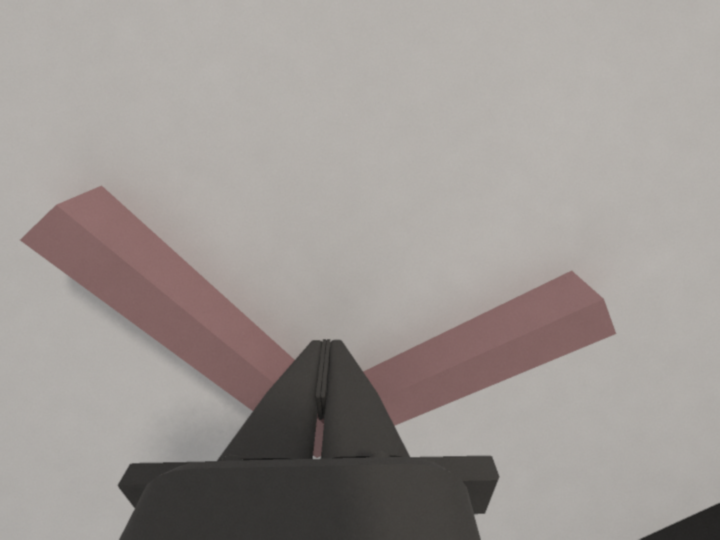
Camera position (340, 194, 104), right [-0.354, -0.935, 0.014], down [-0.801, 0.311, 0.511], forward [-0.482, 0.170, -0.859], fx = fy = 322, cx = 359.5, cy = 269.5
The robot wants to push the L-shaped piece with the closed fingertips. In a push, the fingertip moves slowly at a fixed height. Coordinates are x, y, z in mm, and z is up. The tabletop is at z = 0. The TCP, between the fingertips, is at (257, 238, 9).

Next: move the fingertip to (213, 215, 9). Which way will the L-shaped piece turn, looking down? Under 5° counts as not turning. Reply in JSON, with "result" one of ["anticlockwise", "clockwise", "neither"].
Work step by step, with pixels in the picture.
The push goes from (327, 349) to (413, 402).
In the picture, it goes mostly right.
The center of mass is at (333, 356).
The push's line passes through the center of mass.
Pushing right, through the center of mass, slides it with almost no turn.
Answer: {"result": "neither"}

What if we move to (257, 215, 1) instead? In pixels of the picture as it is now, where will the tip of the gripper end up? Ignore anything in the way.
(378, 320)

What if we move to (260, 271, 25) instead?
(239, 400)
